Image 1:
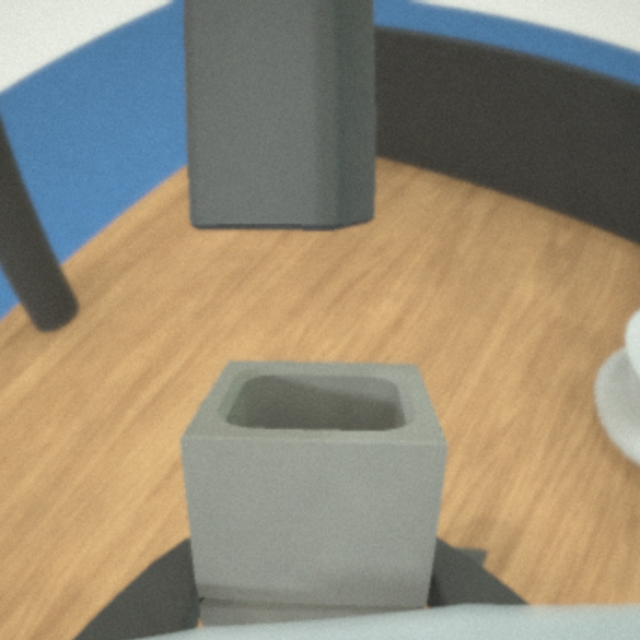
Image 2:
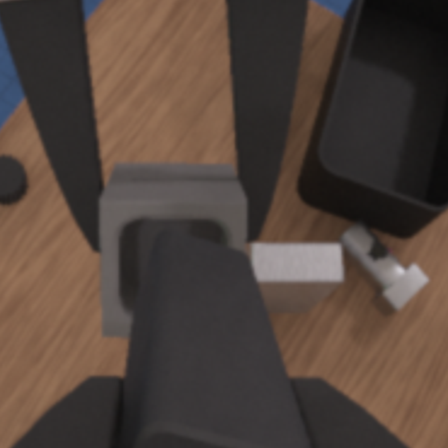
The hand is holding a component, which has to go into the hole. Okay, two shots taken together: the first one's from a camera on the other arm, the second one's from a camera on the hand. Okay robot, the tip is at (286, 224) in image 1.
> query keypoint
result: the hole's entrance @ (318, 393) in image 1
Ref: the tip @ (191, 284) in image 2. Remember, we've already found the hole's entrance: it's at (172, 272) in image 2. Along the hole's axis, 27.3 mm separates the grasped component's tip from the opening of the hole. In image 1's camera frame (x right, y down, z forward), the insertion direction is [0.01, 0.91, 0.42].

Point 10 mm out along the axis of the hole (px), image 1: (318, 333)
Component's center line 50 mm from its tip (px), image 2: (199, 388)
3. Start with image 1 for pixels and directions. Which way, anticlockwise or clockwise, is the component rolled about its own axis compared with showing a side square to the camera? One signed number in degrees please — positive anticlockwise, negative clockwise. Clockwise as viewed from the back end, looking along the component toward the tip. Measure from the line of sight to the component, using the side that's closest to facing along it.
-22
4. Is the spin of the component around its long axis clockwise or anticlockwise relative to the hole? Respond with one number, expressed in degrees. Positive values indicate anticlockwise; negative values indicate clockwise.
-17
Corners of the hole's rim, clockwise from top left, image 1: (247, 367), (395, 370), (410, 428), (218, 423)
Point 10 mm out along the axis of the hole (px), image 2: (172, 285)
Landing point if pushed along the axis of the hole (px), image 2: (189, 248)
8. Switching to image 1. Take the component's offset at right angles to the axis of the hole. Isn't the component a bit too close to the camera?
Yes
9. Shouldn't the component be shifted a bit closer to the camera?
No
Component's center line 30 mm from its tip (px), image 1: (283, 17)
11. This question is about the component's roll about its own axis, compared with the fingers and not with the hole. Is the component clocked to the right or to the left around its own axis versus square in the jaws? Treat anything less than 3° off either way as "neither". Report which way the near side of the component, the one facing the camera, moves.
Left
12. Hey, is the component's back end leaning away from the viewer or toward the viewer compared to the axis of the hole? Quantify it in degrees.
Toward, 1°
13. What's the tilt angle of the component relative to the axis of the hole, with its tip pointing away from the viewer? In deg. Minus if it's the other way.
1
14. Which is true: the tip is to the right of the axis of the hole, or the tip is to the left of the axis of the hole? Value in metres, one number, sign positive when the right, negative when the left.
-0.005
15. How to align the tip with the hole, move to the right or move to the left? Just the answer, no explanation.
Right
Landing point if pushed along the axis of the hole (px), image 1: (289, 406)
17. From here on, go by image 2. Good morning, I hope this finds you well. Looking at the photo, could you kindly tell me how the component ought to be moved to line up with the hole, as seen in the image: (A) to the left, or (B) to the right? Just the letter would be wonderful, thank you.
A
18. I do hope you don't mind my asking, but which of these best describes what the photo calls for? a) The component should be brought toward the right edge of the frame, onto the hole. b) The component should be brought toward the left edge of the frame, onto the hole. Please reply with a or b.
b
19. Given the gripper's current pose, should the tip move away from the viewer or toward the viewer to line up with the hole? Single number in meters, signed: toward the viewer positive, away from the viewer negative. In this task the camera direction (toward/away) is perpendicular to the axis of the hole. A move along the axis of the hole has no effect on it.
-0.006
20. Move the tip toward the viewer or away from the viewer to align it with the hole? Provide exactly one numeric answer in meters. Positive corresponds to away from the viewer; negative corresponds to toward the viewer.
0.006
